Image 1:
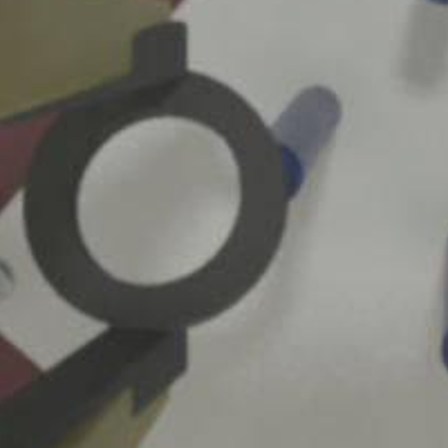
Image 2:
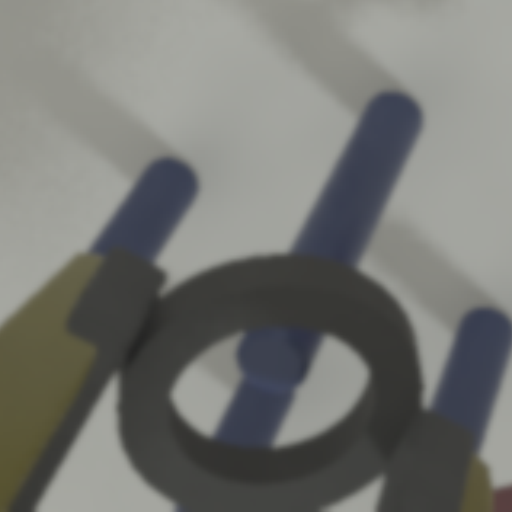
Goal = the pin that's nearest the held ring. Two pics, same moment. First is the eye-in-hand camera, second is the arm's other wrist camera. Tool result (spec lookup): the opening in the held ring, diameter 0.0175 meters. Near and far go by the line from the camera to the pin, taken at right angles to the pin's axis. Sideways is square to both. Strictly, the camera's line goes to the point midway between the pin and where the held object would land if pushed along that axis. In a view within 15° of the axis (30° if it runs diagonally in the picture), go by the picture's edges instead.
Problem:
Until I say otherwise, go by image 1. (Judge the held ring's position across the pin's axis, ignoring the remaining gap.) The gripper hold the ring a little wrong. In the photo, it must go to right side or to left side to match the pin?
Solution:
Right side
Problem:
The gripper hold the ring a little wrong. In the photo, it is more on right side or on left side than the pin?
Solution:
Left side
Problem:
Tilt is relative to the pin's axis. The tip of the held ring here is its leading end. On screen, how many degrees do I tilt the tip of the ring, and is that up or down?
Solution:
21°, up
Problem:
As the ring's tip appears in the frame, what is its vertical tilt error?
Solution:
Tip tilted down
